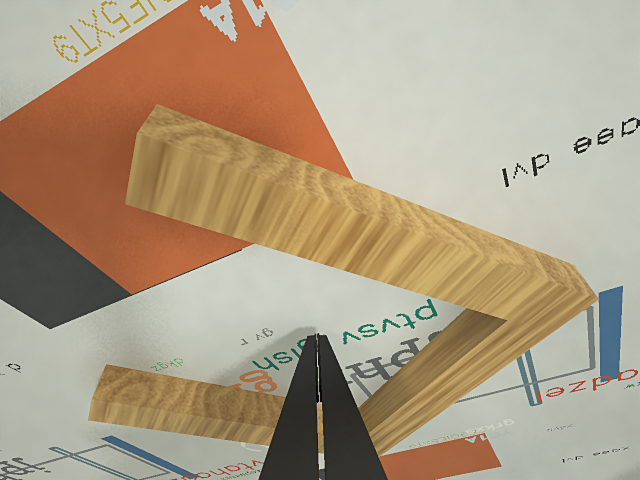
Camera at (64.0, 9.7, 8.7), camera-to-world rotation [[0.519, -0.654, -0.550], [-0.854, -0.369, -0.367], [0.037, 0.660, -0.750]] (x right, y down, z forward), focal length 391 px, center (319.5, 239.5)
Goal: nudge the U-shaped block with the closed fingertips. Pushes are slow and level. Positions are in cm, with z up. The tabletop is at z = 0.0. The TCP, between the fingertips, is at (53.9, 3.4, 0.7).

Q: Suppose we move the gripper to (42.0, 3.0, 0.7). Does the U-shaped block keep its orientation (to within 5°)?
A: No

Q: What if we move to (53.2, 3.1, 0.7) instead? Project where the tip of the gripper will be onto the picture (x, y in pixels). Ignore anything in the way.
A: (314, 355)

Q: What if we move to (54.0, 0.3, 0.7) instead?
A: (386, 363)
